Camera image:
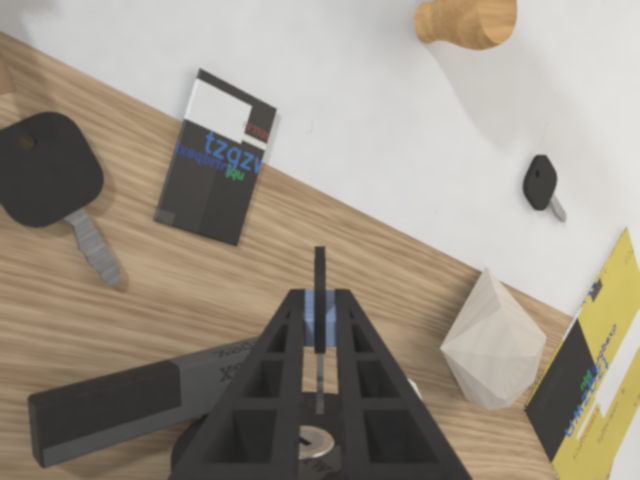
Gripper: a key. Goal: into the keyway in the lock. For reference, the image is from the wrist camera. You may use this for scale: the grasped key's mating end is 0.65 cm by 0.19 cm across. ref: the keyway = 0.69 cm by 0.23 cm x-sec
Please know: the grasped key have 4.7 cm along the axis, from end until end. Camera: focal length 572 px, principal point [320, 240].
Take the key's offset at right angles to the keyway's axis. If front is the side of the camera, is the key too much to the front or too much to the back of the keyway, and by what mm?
Too much to the back, 3 mm.

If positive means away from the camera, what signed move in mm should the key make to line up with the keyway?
-3 mm

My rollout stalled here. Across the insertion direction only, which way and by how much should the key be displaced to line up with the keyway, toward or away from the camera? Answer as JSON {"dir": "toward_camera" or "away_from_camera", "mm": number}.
{"dir": "toward_camera", "mm": 3}

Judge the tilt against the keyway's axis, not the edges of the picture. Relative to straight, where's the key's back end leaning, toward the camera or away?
It's leaning toward the camera.

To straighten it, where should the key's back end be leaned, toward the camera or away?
It should be leaned away from the camera.

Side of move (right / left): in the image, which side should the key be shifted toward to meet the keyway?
Left

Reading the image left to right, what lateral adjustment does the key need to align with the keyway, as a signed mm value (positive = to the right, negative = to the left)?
-5 mm

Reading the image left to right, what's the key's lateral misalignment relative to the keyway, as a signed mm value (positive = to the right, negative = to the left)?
+5 mm

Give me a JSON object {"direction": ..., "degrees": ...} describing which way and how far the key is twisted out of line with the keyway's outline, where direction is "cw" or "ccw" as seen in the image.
{"direction": "cw", "degrees": 40}

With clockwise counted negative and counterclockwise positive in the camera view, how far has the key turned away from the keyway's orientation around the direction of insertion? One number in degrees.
-40°

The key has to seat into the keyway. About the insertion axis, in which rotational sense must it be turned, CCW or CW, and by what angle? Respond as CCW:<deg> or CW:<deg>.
CCW:40
